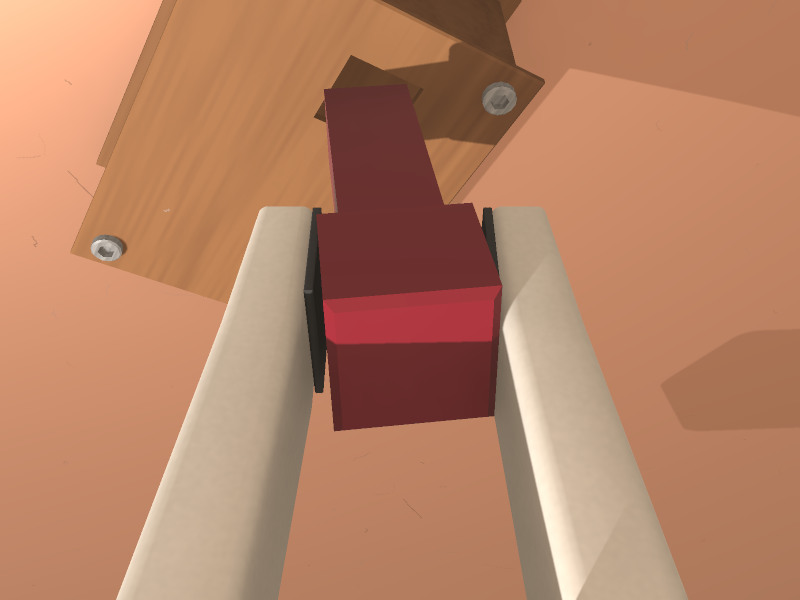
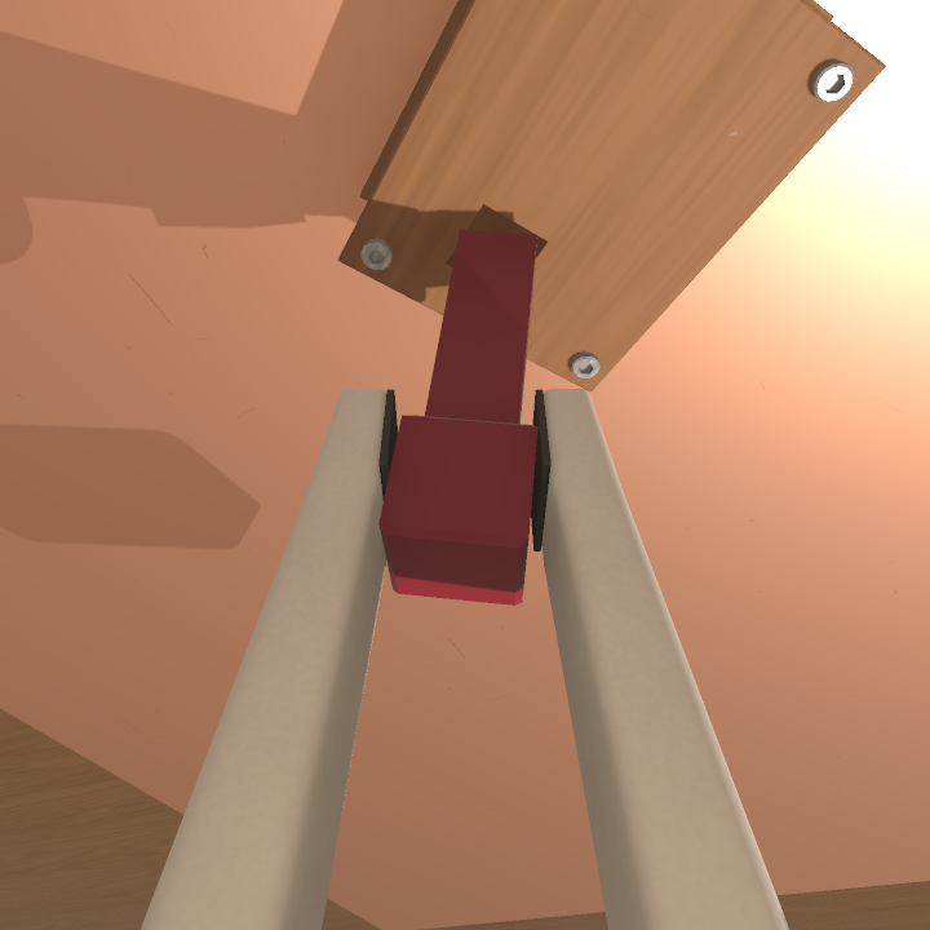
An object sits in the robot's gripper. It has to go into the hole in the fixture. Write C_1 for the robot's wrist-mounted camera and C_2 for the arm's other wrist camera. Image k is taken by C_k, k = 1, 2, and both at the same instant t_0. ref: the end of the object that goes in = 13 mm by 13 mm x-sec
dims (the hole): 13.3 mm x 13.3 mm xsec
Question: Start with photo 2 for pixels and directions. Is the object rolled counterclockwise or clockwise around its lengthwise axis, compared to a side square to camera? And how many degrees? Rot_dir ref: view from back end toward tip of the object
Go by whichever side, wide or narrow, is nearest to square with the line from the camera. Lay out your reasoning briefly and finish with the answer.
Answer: Across its tip, its midline runs from [460, 259] to [535, 264]
Square to the camera, that would run from [460, 256] to [534, 266]
So it's rolled about 5° counterclockwise
Answer: Counterclockwise, 5°
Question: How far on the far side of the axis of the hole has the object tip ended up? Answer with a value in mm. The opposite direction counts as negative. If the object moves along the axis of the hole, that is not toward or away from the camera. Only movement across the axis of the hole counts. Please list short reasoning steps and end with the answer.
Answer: Photo 2: tip at [497, 261], hole at [496, 252]
Photo 1: tip at [366, 124], hole at [368, 103]
Let g be the gap along the axis, d the offset away from photo 2's camera, and s the offset to the right in photo 2
s ≈ 0.3 mm
In photo 2 it looks 1.5 mm out along the axis: 0.48 g + 0.88 d = 1.5
In photo 1 it looks 3.2 mm out along the axis: 0.57 g - 0.82 d - 0.02 s = 3.2
Solving: g = 4.5 mm, d = -0.8 mm
Answer: -0.8
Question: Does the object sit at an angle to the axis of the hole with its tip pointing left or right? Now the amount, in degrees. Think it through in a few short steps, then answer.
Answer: Tip at [497, 261]
50 mm back along its center line: [463, 504]
If it were straight, that would be at [489, 459]
The difference has a component of 24.0 px left
At about 7.57 px/mm, that's 24.0 / 7.57 = 3.2 mm
Its back end leans asin(3.2 / 50) = 4° that way, so its tip points right
Answer: Right, 4°
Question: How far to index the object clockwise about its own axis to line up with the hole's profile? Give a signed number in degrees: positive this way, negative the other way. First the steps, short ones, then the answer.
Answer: Across its tip, its midline runs from [460, 259] to [535, 264]
Matched to the hole, that would run from [465, 244] to [529, 278]
So it's rolled about 30° counterclockwise
Answer: 30
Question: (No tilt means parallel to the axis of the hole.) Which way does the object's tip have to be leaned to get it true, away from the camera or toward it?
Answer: Away
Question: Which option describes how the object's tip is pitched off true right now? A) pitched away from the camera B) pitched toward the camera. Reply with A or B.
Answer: B
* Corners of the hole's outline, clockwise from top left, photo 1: [350, 54], [423, 89], [383, 147], [313, 117]
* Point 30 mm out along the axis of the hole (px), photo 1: [373, 228]
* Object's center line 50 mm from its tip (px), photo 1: [403, 308]
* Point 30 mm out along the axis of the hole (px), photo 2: [491, 350]
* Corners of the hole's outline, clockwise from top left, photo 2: [483, 203], [548, 241], [507, 297], [445, 263]
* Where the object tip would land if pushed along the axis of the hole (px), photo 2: [498, 249]
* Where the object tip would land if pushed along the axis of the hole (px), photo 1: [366, 107]
